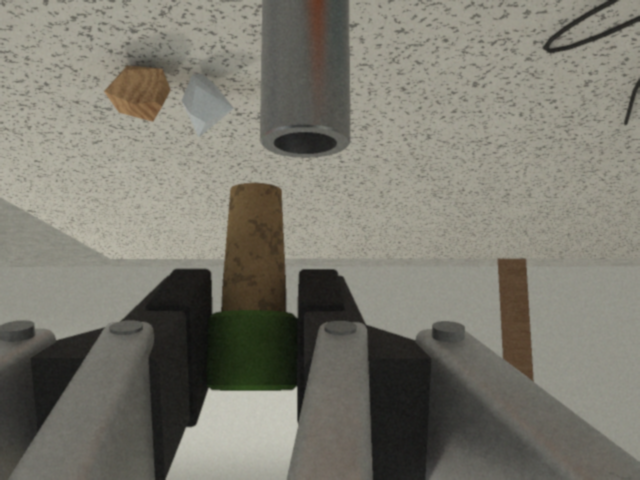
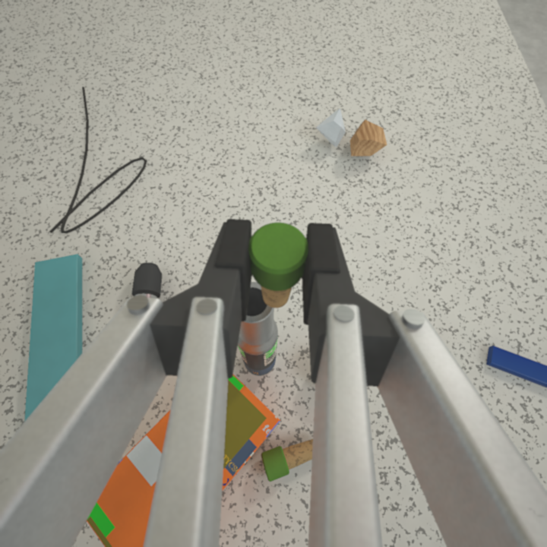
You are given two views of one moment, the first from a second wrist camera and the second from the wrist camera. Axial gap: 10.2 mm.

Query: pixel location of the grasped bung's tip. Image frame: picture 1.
(256, 190)
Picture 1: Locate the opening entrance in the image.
(305, 143)
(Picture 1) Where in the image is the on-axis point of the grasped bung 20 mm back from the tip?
(254, 289)
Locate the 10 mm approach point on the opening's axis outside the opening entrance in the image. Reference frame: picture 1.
(305, 190)
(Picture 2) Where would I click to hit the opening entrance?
(252, 301)
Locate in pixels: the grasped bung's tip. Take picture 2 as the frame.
(275, 295)
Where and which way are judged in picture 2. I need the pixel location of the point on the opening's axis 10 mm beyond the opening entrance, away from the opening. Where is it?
(251, 292)
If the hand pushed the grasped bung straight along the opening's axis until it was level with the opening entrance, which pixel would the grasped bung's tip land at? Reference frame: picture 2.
(275, 304)
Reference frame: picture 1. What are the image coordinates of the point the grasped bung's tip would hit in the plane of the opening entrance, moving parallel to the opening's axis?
(256, 141)
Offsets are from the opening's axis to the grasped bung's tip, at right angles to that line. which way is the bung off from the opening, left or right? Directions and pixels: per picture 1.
left
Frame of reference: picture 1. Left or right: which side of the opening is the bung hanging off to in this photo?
left
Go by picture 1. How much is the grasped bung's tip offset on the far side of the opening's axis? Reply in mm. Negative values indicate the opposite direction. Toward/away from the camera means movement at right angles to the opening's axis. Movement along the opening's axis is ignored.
0
